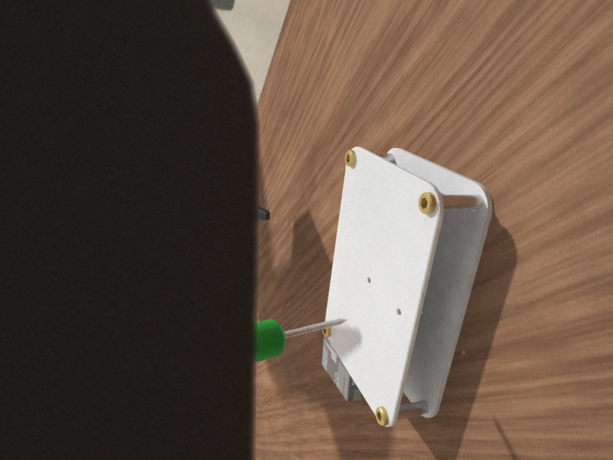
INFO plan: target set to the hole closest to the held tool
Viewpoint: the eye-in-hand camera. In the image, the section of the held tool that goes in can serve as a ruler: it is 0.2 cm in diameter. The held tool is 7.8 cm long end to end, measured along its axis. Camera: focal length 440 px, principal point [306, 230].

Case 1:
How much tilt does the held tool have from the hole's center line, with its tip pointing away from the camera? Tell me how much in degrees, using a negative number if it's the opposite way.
15
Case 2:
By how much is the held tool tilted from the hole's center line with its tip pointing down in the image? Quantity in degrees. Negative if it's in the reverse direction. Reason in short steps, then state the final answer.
Tip at [347, 319]
30 mm back along its center line: [269, 338]
If it were straight, that would be at [258, 330]
The difference has a component of 9.5 px down in the image
At about 3.42 px/mm, that's 9.5 / 3.42 = 2.8 mm
Its rear end leans asin(2.8 / 30) = 5° that way, so its tip points up in the image
Final answer: -5
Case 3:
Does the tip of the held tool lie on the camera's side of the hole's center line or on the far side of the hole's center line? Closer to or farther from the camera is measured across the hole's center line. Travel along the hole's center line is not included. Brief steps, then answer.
Tip at [347, 319], hole at [398, 312]
Gap along the axis ≈ 21.4 mm
Pushed straight in, it lands at [402, 312]
Its miss has a component of 4.2 px towards the camera
Scale that way ≈ 1.5 px/mm
Offset = 4.2 / 1.5 = 2.8 mm
Final answer: camera's side
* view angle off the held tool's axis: 51°
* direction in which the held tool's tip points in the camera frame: [0.81, -0.07, 0.58]
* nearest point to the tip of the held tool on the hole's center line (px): [343, 319]
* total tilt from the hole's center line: 16°
